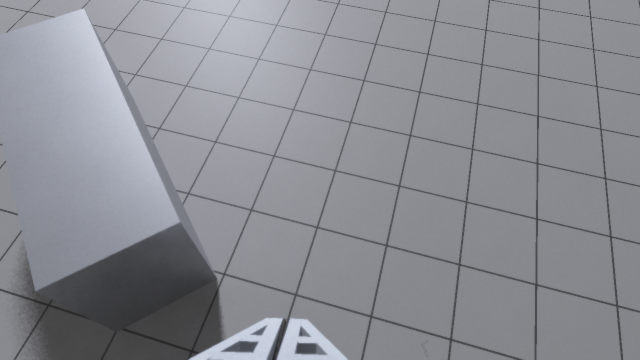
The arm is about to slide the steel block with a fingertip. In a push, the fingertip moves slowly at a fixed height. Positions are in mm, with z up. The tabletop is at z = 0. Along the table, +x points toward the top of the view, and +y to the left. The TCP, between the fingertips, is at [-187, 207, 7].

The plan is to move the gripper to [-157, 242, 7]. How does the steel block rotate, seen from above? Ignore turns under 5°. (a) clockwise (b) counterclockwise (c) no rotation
c
